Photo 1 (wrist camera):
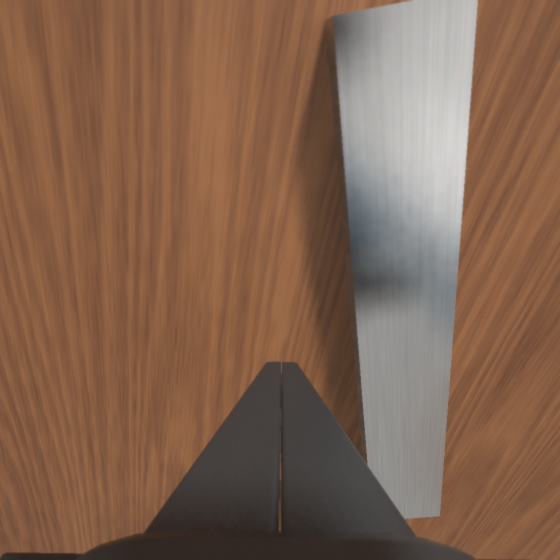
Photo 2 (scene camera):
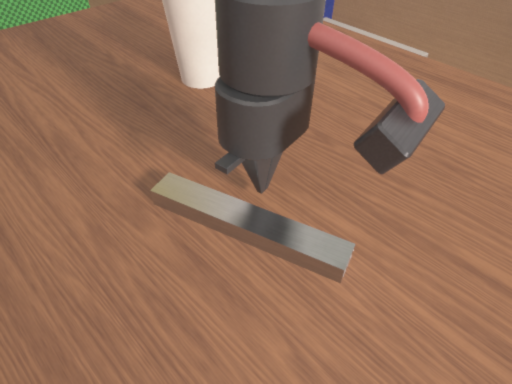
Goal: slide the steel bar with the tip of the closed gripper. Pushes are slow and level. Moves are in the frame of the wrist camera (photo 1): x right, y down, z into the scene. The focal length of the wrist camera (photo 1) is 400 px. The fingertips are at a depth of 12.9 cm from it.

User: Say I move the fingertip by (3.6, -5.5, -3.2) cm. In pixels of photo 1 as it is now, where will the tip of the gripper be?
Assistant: (430, 168)

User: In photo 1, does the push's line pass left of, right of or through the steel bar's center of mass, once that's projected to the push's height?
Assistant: Left of it

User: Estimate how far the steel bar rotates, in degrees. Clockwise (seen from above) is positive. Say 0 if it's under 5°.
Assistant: 15

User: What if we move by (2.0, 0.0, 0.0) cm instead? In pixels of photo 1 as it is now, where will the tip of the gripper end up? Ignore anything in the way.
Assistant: (343, 366)
